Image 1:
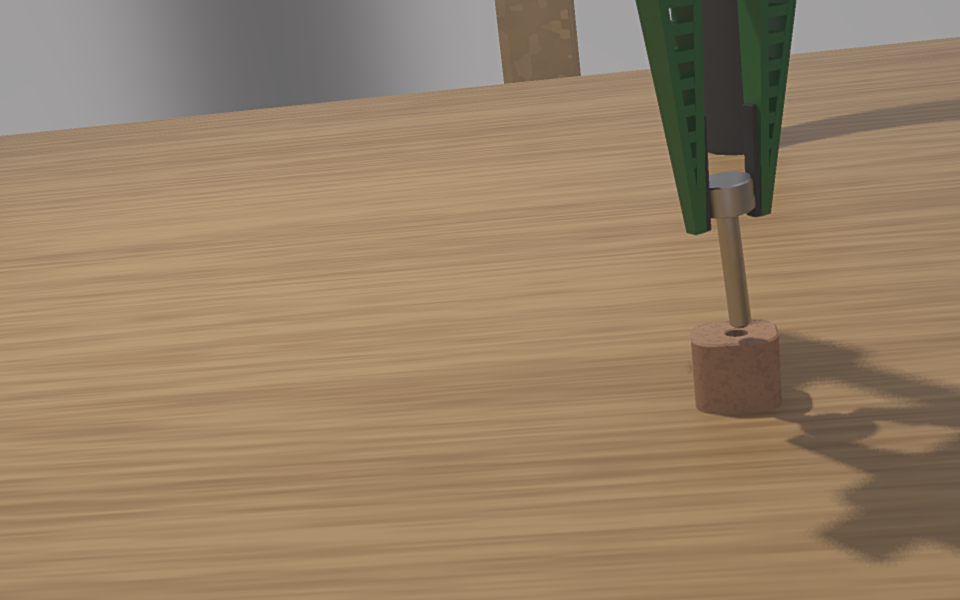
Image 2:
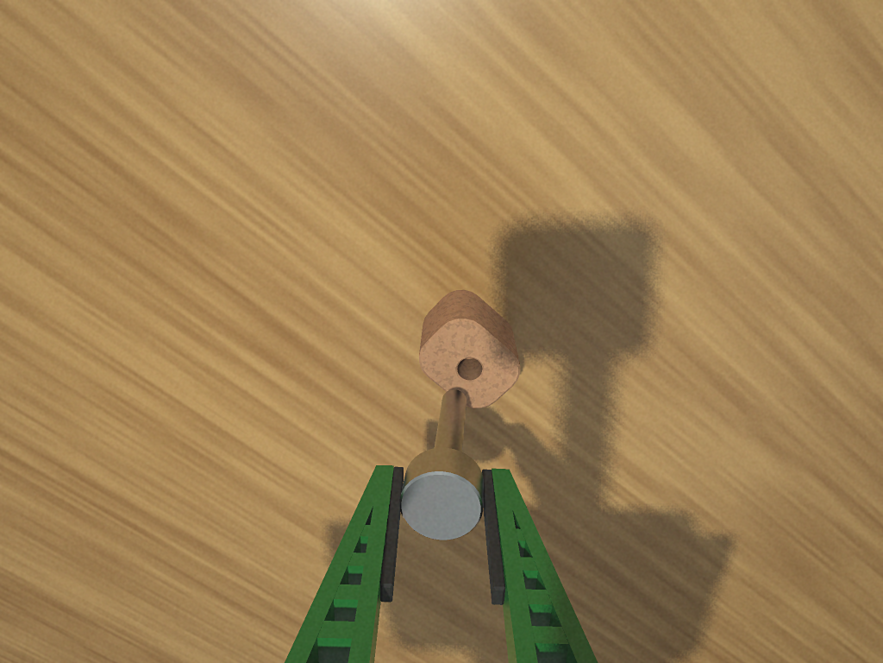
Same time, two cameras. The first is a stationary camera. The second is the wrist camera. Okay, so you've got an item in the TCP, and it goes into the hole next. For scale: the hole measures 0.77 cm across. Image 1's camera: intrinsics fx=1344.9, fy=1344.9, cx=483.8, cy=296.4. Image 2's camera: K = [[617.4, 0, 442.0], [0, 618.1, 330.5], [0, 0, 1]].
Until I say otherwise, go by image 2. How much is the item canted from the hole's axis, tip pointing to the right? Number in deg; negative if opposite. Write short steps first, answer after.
Tip at [454, 398]
50 mm back along its center line: [441, 505]
If it were straight, that would be at [454, 509]
The difference has a component of 12.8 px to the left
At about 4.41 px/mm, that's 12.8 / 4.41 = 2.9 mm
Its back end leans asin(2.9 / 50) = 3° that way, so its tip points to the right
So: 3

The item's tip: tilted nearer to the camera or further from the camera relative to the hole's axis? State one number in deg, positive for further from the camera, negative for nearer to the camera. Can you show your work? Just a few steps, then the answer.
If it were straight, the item would be seen about 30° from end-on
It's seen about 29° from end-on
Its back end leans 30 - 29 = 1° nearer to the camera, so its tip points further from the camera
So: 1

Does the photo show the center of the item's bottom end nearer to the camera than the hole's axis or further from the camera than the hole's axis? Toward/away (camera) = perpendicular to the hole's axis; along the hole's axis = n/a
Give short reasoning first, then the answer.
Image 2: tip at [454, 398], hole at [469, 369]
Image 1: tip at [741, 325], hole at [736, 332]
Let g be the gap along the axis, d the offset away from image 2's camera, and s the offset to the right in image 2
s ≈ -4.8 mm
In image 2 it looks 8.5 mm out along the axis: 0.46 g + 0.89 d + 0.02 s = 8.5
In image 1 it looks 2.3 mm out along the axis: 0.94 g - 0.24 d + 0.25 s = 2.3
Solving: g = 5.5 mm, d = 6.8 mm
So: further
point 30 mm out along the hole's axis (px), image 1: [731, 248]
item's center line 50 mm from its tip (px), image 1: [722, 182]
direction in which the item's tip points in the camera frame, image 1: [0.18, 0.93, 0.32]
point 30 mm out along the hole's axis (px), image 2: [472, 423]
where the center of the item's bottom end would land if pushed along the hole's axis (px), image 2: [454, 389]
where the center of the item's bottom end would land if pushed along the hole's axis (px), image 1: [741, 340]

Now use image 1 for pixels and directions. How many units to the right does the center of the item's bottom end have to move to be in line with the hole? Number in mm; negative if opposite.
-1.6

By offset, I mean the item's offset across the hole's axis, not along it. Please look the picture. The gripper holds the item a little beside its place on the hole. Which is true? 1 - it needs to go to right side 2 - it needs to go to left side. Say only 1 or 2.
2
